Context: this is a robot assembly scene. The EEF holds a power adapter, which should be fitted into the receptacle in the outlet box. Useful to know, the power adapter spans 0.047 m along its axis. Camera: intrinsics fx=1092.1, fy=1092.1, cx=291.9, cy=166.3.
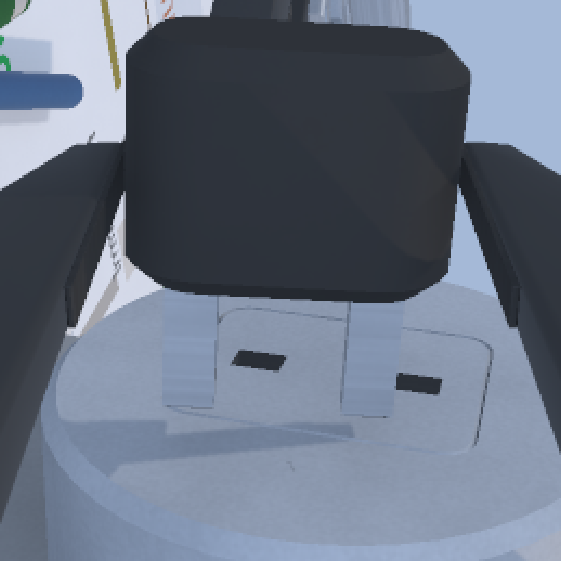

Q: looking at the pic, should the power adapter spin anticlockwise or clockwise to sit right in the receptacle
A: clockwise
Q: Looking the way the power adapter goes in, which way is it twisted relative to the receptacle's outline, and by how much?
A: Counterclockwise, 14.6°
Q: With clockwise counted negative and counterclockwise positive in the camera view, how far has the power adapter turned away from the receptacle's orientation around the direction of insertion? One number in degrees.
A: +14.6°
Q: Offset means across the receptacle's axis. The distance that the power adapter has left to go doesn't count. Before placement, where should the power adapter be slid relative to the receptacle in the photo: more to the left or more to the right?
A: It should be slid more to the right.
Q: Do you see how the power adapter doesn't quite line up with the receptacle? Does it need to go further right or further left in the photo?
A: It needs to go further right.
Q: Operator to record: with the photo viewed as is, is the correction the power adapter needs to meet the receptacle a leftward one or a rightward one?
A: Rightward
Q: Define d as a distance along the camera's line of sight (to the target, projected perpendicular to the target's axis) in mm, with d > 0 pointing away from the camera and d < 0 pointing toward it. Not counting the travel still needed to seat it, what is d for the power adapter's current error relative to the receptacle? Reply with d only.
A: -15
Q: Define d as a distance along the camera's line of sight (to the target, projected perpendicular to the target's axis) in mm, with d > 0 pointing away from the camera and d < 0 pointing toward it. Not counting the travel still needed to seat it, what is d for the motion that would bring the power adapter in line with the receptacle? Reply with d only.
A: 15
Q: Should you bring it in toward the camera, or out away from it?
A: Out away from it
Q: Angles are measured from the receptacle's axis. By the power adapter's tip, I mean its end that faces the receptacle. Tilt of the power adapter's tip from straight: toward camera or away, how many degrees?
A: Away, 2.6°
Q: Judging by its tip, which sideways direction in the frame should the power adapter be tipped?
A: Right
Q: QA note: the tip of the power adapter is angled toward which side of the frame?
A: Left
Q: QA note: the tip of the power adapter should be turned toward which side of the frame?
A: Right
